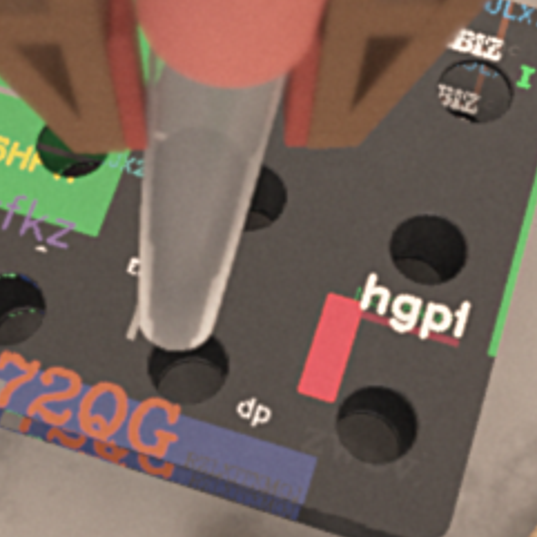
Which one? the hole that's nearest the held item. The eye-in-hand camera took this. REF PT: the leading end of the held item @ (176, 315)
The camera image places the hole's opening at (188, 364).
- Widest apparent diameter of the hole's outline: 79 px
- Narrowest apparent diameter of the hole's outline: 75 px
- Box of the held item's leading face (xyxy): [141, 282, 210, 348]
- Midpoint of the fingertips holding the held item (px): (216, 122)
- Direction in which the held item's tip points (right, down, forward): [-0.11, 0.22, 0.97]
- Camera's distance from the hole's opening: 18.9 cm
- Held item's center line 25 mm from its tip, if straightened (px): (165, 244)
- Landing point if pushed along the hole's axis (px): (188, 395)
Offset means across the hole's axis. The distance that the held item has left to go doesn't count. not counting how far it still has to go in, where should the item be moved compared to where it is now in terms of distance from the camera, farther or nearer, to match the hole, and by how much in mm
farther, 6.3 mm
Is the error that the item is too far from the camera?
No
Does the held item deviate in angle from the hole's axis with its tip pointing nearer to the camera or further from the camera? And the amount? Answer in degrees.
Further, 2.6 deg
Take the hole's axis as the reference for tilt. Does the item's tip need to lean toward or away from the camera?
It needs to lean toward the camera.
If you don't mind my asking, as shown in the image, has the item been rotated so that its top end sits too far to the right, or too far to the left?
Its top end sits 6.0° too far to the right.
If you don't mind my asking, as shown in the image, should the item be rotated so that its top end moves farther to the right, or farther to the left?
Its top end should move 6.0° farther to the left.
